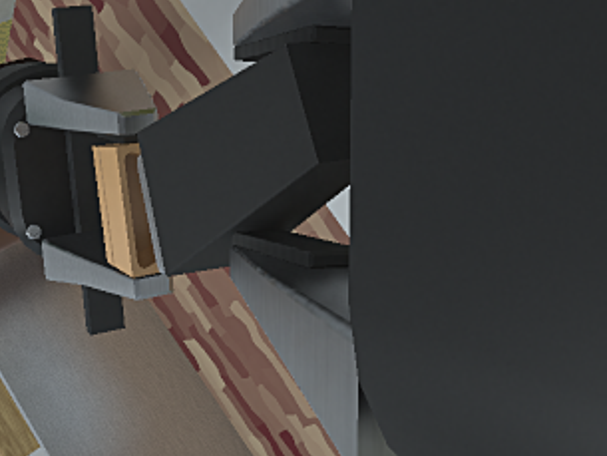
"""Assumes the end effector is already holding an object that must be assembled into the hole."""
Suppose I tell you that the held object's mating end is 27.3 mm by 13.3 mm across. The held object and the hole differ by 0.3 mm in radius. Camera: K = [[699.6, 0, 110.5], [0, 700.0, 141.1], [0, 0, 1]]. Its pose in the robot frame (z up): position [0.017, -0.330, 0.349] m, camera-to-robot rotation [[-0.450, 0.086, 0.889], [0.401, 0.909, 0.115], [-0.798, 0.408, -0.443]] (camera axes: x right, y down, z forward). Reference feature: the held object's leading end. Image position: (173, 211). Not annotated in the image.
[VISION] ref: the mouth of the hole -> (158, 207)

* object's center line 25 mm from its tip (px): (214, 183)
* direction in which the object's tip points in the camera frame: [-0.24, 0.31, 0.92]
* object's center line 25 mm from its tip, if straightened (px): (220, 223)
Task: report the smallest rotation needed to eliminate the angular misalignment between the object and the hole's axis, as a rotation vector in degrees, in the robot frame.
[-4, 6, -17]
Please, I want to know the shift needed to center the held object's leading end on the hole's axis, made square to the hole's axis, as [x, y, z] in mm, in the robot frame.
[0.0, 0.0, 0.0]
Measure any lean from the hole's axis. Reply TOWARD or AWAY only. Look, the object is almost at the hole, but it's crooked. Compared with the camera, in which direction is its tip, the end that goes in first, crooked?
AWAY
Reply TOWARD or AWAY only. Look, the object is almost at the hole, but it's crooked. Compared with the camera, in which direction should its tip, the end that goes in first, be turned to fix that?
TOWARD
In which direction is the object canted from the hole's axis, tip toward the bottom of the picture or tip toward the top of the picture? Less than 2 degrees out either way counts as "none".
down
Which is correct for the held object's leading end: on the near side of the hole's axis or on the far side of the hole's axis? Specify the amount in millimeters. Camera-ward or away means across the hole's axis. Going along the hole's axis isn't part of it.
0.0 mm
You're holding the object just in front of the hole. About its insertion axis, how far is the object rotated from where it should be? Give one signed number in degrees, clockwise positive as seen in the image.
+2°
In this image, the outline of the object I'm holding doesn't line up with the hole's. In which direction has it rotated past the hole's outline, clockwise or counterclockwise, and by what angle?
Clockwise, 2°.
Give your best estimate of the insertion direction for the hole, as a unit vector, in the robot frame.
[0.98, 0.00, -0.21]
